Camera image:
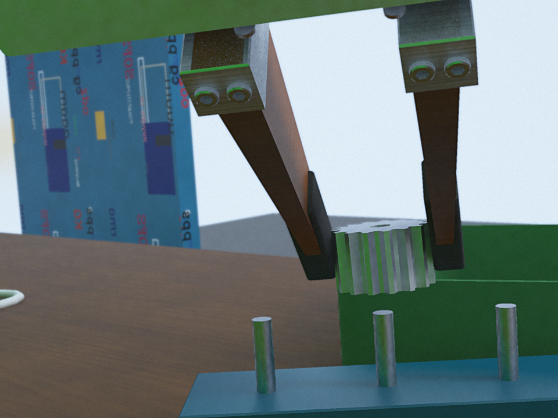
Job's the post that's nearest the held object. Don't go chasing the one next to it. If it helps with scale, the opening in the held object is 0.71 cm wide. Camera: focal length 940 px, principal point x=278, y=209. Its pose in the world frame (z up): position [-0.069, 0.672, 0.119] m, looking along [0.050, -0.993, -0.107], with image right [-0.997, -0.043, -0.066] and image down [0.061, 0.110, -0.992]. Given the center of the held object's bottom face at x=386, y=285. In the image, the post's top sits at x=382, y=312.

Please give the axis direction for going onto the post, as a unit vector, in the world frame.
[0.00, 0.00, -1.00]
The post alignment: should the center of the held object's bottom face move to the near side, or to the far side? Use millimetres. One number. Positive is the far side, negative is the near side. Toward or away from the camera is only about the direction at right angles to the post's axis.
-0.2
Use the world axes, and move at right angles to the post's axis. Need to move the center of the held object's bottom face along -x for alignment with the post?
No
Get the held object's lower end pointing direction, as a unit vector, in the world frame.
[-0.04, 0.02, -1.00]
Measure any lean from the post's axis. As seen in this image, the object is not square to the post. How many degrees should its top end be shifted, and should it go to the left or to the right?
2 degrees, to the right
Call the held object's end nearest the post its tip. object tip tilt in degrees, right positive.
2
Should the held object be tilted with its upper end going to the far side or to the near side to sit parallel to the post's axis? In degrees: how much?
Near side, 1°
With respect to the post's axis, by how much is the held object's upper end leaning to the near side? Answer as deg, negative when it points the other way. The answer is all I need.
-1
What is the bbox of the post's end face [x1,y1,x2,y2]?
[373, 310, 392, 314]
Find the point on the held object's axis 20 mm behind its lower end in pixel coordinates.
x=380, y=226
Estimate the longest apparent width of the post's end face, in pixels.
20 px
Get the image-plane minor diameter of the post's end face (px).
4 px
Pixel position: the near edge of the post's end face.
x=383, y=314
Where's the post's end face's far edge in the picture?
x=382, y=310
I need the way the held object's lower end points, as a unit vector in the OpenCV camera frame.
[0.11, 0.99, 0.08]
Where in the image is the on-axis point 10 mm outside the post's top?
x=381, y=283
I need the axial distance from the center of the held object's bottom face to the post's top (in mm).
9.3 mm
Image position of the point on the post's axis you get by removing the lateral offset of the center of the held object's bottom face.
x=381, y=285
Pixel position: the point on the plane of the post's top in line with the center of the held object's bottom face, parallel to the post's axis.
x=387, y=312
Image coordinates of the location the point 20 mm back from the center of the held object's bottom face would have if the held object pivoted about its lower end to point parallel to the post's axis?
x=382, y=226
